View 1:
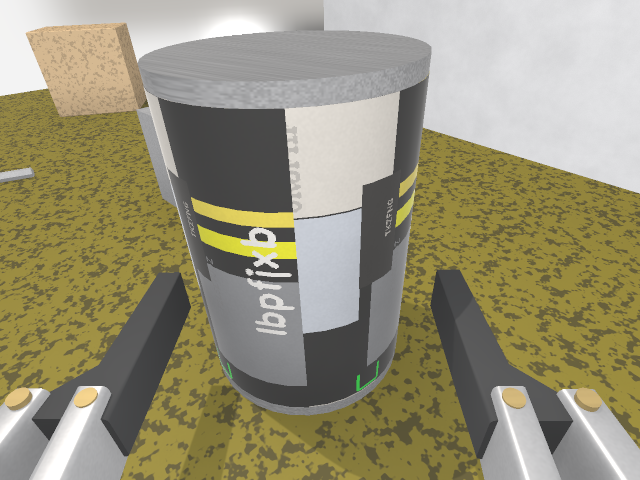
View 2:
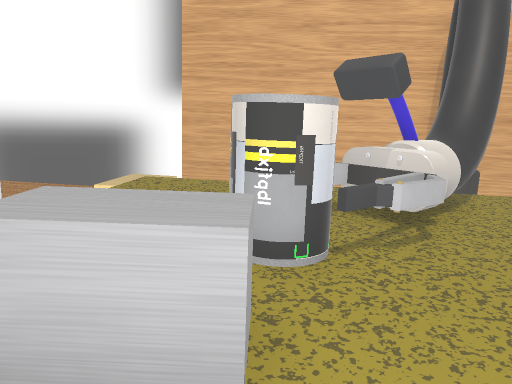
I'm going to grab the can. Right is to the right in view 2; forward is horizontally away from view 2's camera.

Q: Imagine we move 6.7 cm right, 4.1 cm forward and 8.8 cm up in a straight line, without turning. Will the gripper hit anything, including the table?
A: No
